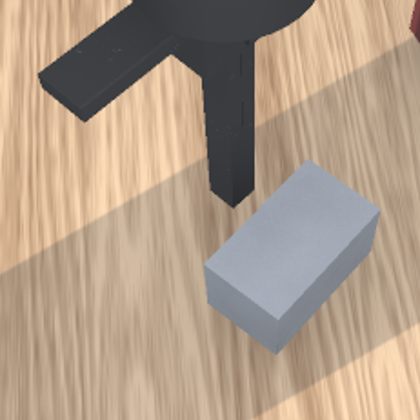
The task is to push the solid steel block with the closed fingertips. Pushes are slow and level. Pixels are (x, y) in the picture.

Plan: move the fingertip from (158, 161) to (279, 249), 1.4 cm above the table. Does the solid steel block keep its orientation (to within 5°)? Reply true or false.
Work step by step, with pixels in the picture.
In the picture, it goes mostly right.
The center of mass is at (292, 257).
The push's line passes through the center of mass.
Pushing right, through the center of mass, slides it with almost no turn.
Answer: true
